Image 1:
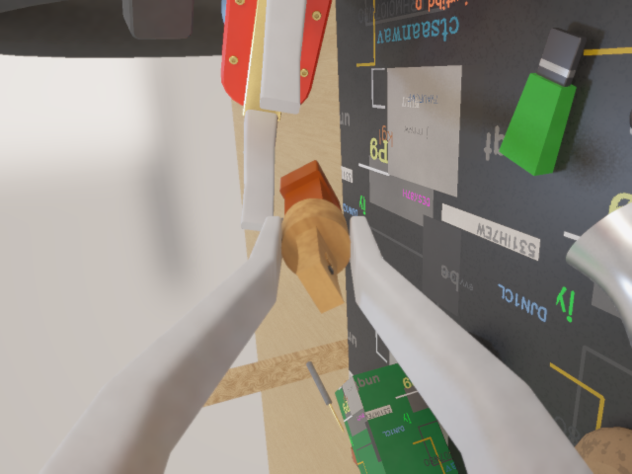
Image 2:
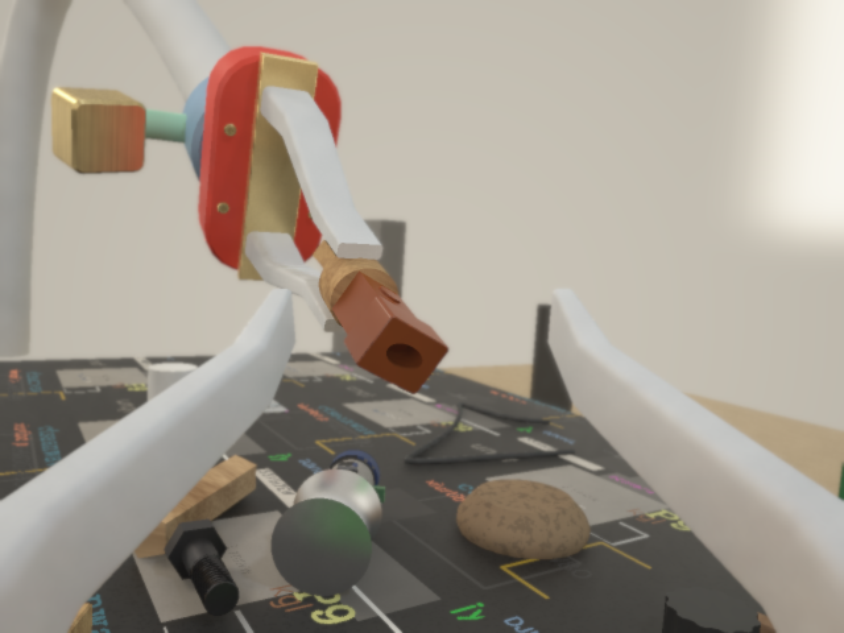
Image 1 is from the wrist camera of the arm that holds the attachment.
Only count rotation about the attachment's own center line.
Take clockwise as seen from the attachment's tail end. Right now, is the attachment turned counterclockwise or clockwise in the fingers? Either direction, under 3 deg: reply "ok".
counterclockwise
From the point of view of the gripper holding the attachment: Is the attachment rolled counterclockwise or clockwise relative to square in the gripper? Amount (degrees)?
counterclockwise, 27 deg
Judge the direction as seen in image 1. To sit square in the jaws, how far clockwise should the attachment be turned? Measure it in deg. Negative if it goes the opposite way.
27
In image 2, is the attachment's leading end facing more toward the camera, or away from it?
toward
